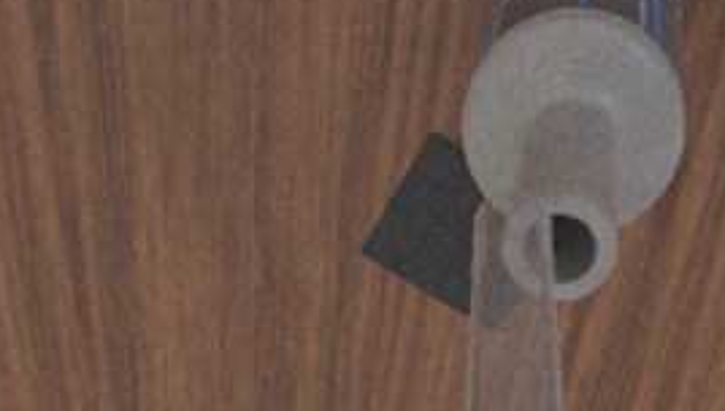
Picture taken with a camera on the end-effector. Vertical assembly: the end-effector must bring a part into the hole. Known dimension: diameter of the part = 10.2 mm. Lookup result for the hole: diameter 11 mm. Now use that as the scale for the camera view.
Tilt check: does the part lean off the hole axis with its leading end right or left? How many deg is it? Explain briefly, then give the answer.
Leading end at (512, 225)
30 mm back along its center line: (513, 333)
If it were straight, that would be at (490, 351)
The difference has a component of 20.3 px right
At about 8.62 px/mm, that's 20.3 / 8.62 = 2.4 mm
Its back end leans asin(2.4 / 30) = 5° that way, so its leading end points left
Answer: Left, 5 degrees
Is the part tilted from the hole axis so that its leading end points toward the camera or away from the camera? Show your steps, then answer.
If it were straight, the part would be seen about 28° from end-on
It's seen about 23° from end-on
Its back end leans 28 - 23 = 5° toward the camera, so its leading end points away from the camera
Answer: Away
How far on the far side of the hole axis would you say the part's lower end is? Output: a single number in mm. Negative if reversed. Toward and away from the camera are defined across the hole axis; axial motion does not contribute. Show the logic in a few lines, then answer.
Leading end at (512, 225), hole at (559, 249)
Gap along the axis ≈ 9.1 mm
Pushed straight in, it lands at (517, 193)
Its miss has a component of 50.4 px toward the camera
Scale that way ≈ 6.6 px/mm
Offset = 50.4 / 6.6 = 7.6 mm
Answer: -7.6
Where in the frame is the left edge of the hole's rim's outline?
(521, 244)
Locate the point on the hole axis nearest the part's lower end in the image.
(555, 282)
